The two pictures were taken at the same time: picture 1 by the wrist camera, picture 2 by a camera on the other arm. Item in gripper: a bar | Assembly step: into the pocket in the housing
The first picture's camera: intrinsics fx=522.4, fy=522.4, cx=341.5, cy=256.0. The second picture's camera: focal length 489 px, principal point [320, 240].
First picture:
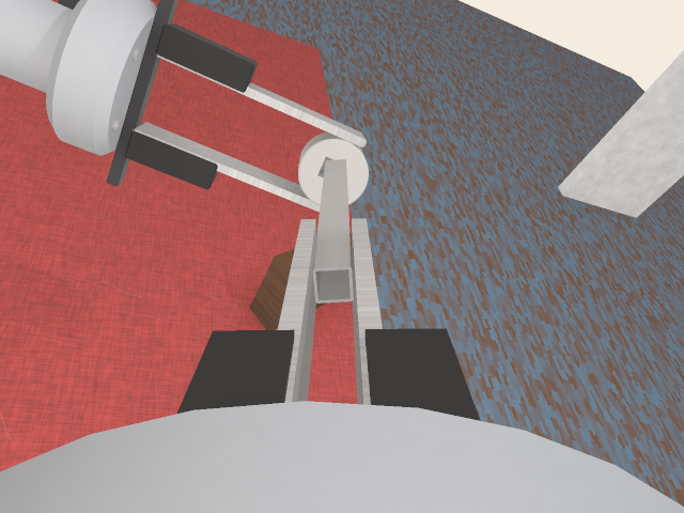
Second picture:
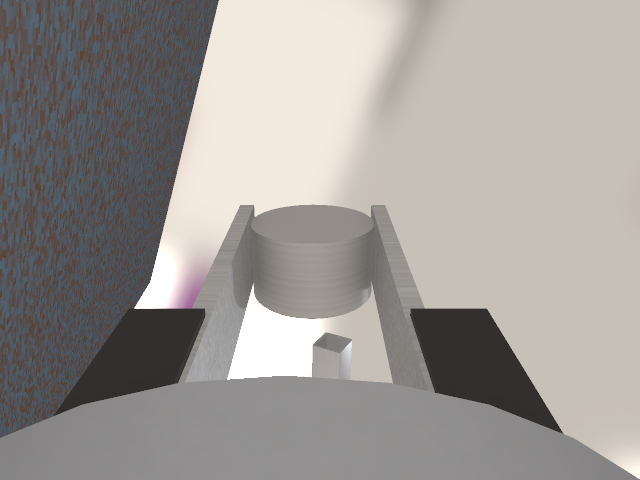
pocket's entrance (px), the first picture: [331, 170]
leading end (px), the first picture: [336, 170]
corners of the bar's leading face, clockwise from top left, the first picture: [325, 160], [346, 159], [347, 179], [326, 180]
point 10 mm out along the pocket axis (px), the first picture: [331, 174]
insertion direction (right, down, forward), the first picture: [-0.05, -0.38, 0.92]
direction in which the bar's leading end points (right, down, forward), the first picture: [0.00, -0.39, 0.92]
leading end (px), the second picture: [332, 342]
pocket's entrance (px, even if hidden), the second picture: [318, 293]
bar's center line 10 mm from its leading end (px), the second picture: [331, 369]
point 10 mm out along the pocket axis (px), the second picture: [318, 322]
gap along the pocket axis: 17.5 mm
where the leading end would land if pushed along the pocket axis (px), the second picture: [333, 293]
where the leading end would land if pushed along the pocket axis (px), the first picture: [335, 162]

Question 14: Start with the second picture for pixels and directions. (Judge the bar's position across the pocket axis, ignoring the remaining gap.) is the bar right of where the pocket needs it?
yes

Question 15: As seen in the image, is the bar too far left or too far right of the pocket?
Too far right

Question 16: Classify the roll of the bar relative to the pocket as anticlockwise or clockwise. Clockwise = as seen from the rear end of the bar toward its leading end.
anticlockwise

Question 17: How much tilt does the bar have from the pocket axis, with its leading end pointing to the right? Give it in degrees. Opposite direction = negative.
1

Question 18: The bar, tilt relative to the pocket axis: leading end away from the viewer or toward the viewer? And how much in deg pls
away, 2°

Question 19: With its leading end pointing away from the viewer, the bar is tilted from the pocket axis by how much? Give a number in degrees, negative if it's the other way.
2

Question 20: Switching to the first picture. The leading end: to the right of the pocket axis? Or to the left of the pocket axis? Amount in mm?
right, 1.9 mm

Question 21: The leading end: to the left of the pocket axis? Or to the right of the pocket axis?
right

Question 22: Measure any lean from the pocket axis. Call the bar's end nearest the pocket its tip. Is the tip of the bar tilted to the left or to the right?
The tip is tilted to the right.

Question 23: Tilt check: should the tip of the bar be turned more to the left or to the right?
left
